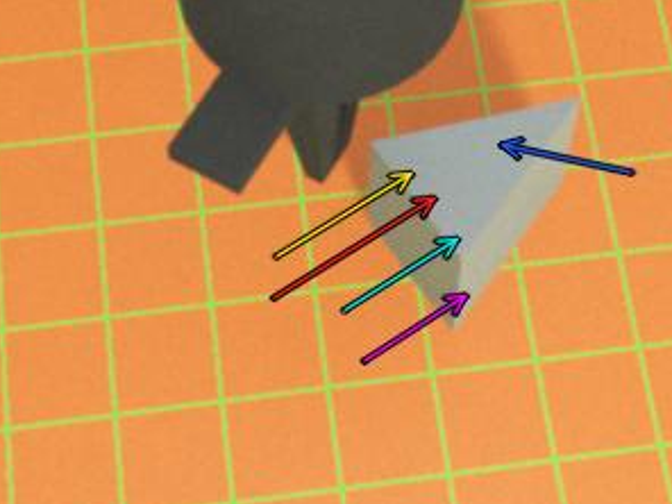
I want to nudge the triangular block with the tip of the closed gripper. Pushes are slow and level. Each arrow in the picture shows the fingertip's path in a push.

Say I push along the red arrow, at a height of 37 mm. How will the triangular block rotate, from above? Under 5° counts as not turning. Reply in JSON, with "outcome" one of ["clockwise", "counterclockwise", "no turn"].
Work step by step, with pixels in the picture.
The push goes from [273, 298] to [434, 198].
In the picture, it goes mostly right.
The center of mass is at [466, 206]. Projected to the push's height, it's at [470, 175].
The push's line passes through the center of mass.
Pushing right, through the center of mass, slides it with almost no turn.
Answer: {"outcome": "no turn"}
